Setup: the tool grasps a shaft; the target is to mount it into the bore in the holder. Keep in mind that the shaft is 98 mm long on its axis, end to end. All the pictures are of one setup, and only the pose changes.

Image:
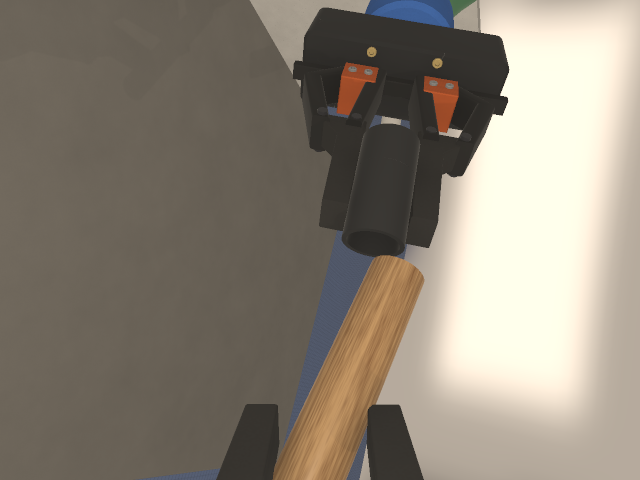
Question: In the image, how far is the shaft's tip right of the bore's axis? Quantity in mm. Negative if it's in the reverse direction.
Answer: +10.1
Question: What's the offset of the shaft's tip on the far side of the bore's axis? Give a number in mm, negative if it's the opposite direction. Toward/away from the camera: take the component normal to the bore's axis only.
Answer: -2.7
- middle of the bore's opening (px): (372, 243)

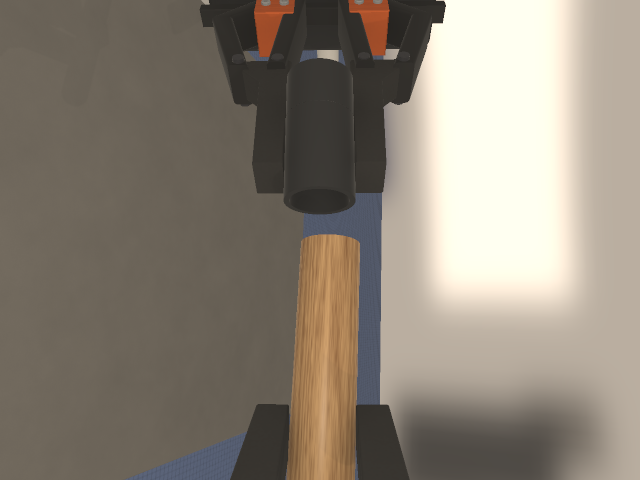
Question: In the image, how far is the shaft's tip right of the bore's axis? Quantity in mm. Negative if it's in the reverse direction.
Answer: +3.5
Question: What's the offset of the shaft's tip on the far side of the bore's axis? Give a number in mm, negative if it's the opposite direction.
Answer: +6.1
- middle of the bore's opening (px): (319, 201)

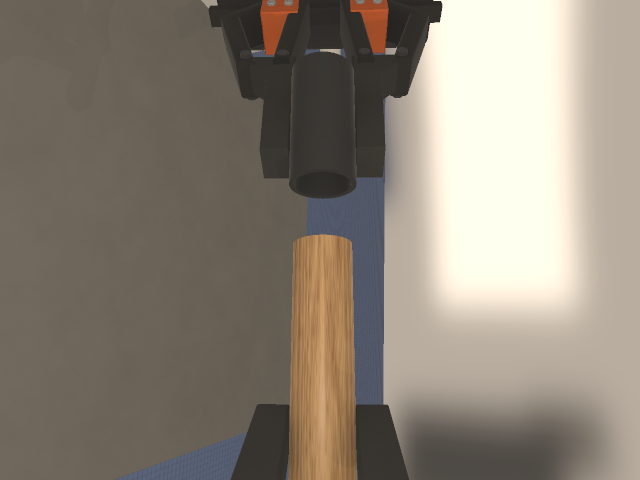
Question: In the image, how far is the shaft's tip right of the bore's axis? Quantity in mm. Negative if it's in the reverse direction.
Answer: 0.0
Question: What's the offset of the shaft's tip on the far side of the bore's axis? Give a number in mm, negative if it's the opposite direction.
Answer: 0.0
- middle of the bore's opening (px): (322, 184)

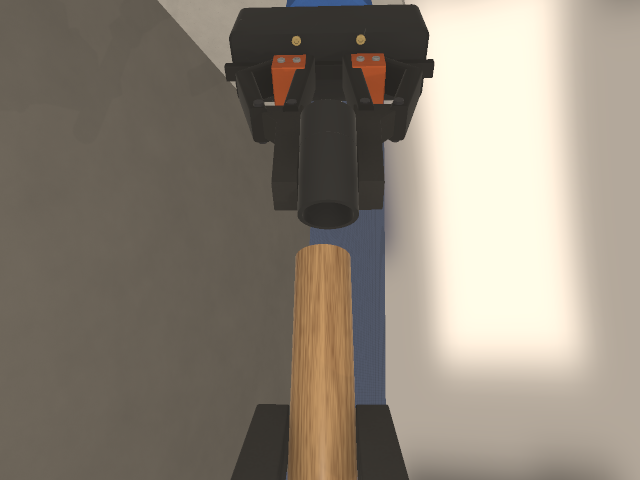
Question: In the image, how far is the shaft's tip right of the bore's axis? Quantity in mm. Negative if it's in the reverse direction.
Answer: -1.8
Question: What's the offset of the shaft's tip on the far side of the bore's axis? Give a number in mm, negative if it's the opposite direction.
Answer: -4.1
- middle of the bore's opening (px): (328, 215)

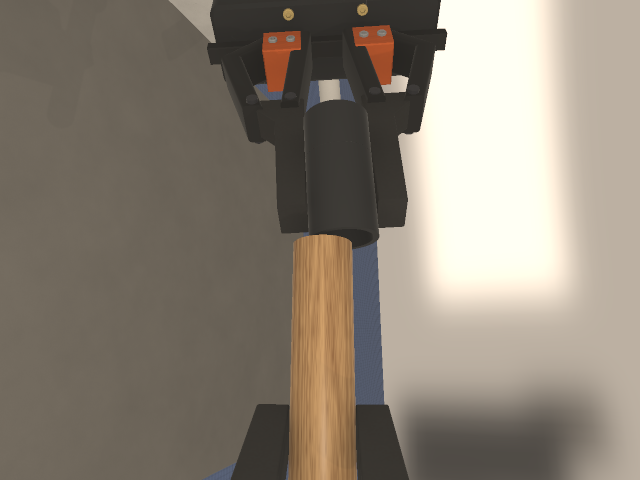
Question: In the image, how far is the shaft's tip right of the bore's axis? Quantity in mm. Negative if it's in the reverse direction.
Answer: -7.0
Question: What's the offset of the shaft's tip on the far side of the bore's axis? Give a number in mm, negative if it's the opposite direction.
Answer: -0.5
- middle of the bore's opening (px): (344, 239)

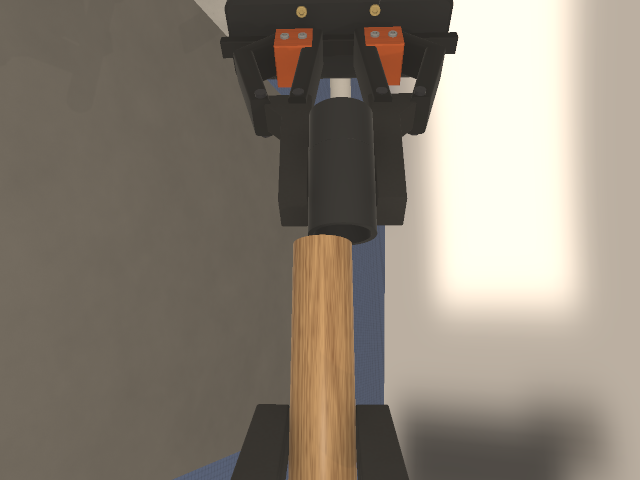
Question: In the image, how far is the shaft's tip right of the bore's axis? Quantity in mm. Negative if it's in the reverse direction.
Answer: -6.5
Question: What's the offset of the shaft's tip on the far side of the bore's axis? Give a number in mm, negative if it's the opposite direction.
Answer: -2.0
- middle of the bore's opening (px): (342, 234)

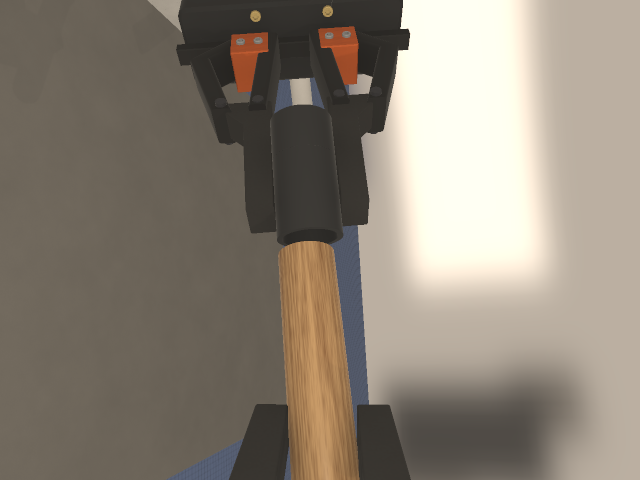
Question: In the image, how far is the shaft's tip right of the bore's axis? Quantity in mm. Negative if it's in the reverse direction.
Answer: -1.8
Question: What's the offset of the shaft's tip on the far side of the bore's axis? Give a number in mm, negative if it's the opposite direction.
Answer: -0.2
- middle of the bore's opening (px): (310, 238)

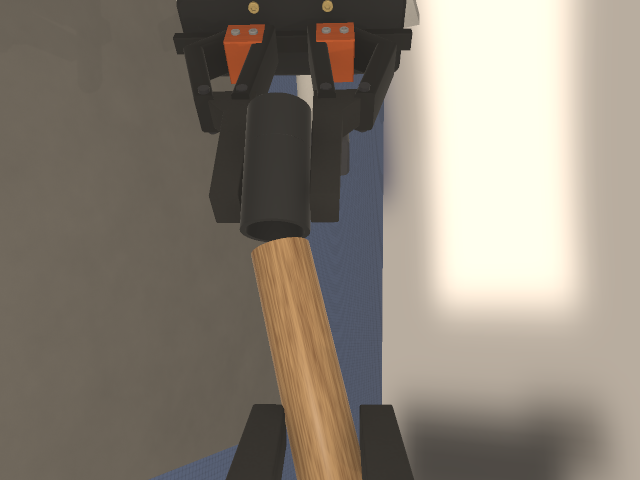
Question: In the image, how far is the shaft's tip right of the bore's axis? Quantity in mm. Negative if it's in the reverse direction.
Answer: +1.8
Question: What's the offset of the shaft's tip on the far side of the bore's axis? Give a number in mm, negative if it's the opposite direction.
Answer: -0.4
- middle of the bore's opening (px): (275, 231)
